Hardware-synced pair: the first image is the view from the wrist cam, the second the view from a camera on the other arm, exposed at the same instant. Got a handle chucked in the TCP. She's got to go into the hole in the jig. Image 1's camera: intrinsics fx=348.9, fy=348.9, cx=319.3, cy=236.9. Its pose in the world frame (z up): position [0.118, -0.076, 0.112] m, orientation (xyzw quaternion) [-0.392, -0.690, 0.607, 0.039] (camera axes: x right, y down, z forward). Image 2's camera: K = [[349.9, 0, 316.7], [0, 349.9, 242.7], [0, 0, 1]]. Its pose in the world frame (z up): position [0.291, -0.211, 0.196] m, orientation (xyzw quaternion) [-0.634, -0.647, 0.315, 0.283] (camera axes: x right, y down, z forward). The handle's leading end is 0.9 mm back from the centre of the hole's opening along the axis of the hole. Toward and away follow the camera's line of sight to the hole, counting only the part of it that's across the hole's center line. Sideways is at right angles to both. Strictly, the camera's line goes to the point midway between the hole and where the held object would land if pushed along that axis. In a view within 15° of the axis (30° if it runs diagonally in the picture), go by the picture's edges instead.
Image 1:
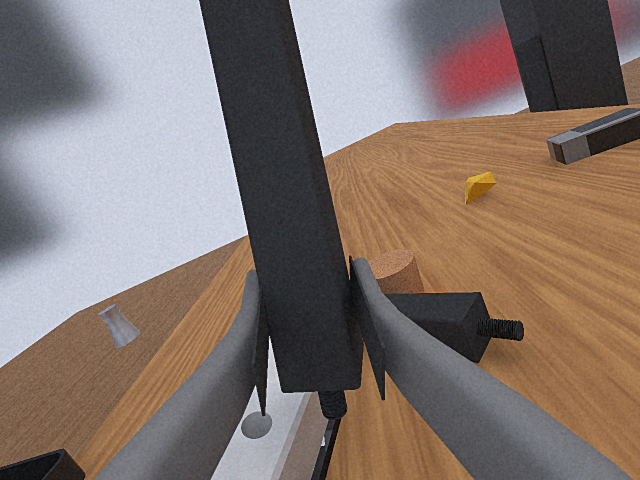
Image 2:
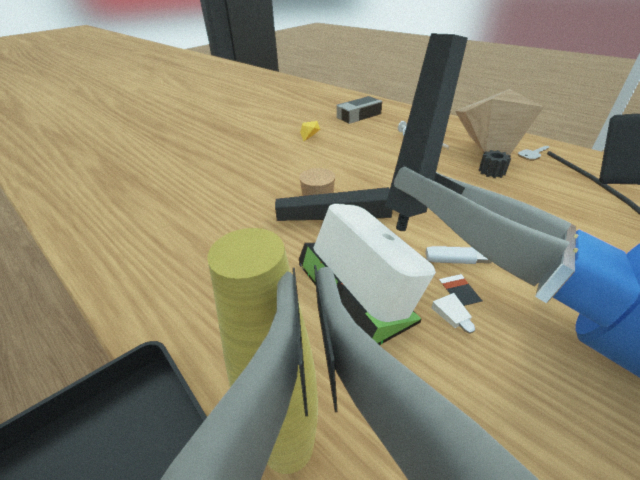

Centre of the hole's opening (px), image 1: x=256, y=424
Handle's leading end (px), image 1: x=335, y=410
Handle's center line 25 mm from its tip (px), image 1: x=319, y=339
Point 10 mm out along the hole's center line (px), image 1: x=253, y=400
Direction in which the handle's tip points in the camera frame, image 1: [0.19, 0.95, 0.25]
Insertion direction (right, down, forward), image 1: [0.04, 0.91, 0.40]
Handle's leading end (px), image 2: x=400, y=229
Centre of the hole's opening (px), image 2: x=388, y=236
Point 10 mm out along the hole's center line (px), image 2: x=394, y=224
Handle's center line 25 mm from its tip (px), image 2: x=408, y=197
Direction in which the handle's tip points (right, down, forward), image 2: [-0.11, 0.88, 0.47]
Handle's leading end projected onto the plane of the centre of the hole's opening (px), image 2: x=400, y=230
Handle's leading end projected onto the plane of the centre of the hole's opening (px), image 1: x=335, y=413

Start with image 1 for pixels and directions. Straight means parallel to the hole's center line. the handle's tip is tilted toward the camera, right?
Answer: yes

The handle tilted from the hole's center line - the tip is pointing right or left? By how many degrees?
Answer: 7 deg right

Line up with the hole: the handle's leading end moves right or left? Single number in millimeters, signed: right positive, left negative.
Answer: -24

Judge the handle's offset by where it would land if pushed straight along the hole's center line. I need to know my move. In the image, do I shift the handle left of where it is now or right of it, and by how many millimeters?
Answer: Left of it, 24 mm

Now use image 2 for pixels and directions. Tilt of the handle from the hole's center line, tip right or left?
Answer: Right

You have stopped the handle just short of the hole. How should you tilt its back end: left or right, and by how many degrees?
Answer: Right, 11°

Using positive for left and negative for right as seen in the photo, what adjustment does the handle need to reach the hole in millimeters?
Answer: +5 mm
